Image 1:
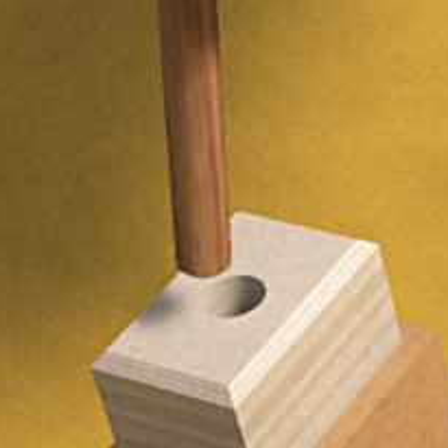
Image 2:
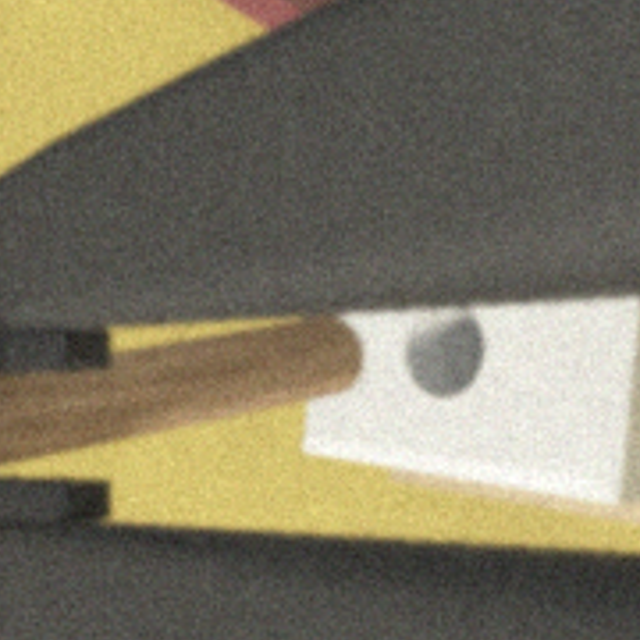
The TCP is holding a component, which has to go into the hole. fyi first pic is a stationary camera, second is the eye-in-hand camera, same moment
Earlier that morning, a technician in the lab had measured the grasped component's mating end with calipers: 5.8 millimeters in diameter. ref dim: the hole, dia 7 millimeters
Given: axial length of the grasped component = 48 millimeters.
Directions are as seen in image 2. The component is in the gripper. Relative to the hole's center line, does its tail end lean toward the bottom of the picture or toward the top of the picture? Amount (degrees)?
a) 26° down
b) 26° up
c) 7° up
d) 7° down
d
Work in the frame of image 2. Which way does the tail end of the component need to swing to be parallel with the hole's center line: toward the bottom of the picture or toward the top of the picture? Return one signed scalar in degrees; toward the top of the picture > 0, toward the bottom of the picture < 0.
7
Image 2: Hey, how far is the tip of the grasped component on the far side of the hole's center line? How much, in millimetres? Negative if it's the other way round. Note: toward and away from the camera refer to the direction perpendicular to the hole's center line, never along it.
3.6
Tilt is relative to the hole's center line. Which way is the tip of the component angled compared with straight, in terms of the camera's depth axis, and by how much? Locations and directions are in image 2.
Away from the camera, 7°
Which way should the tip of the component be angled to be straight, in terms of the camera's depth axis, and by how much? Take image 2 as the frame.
Toward the camera, 7°
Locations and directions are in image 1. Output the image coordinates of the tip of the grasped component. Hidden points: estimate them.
(204, 264)
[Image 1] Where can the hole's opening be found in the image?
(233, 296)
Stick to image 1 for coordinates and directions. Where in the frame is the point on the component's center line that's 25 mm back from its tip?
(190, 53)
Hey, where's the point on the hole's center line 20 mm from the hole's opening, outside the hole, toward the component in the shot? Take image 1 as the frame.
(189, 143)
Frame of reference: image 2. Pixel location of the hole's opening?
(443, 350)
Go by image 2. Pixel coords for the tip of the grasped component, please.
(333, 354)
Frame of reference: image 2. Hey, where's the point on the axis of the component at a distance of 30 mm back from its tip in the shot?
(50, 409)
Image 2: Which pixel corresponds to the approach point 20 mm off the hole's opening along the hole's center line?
(244, 344)
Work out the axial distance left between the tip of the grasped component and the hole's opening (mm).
7.3 mm
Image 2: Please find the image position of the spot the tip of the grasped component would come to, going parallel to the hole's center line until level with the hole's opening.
(402, 356)
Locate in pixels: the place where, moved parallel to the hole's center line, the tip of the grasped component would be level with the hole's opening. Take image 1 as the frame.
(220, 319)
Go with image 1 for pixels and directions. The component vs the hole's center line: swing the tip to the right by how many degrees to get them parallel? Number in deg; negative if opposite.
10
